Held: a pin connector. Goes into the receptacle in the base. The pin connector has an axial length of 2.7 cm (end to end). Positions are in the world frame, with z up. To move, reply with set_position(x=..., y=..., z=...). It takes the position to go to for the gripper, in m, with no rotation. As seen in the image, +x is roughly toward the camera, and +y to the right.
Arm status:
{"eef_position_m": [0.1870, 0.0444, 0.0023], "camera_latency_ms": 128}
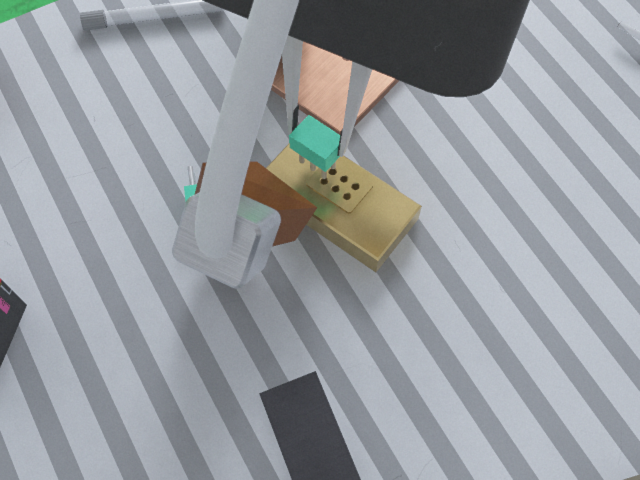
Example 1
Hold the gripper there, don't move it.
set_position(x=0.1870, y=0.0444, z=0.0023)

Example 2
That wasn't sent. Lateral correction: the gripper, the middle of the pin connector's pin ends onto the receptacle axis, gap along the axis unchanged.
set_position(x=0.1968, y=0.0566, z=0.0023)
